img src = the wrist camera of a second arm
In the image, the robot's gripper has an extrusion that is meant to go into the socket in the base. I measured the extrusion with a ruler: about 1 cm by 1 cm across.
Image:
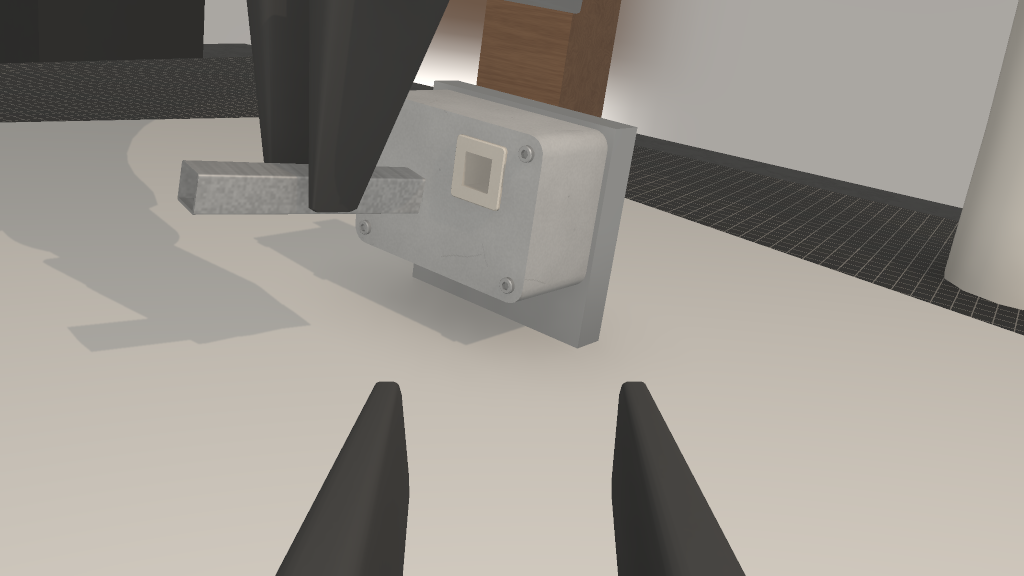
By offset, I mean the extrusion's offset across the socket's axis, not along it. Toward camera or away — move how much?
3.3 mm away from the camera.

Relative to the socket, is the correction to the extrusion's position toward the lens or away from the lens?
Away from the lens

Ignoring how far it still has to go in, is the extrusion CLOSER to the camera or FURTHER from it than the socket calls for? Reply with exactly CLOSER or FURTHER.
CLOSER

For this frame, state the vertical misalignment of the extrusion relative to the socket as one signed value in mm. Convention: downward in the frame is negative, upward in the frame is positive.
-2.7 mm

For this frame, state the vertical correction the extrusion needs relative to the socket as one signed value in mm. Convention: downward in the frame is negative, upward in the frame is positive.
+2.7 mm

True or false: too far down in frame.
True

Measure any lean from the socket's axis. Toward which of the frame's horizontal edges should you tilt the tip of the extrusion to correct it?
Toward the top edge

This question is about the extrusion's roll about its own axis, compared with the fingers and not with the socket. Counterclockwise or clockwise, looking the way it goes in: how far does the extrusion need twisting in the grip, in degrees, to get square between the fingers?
counterclockwise, 6 degrees

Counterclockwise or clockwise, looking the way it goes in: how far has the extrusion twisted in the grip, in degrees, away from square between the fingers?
clockwise, 6 degrees

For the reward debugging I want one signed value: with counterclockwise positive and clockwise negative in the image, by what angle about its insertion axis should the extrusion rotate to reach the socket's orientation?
6°

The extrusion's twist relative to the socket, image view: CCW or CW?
CW

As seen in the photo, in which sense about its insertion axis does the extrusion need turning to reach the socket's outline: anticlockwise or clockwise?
anticlockwise

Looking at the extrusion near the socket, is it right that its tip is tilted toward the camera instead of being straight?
Yes
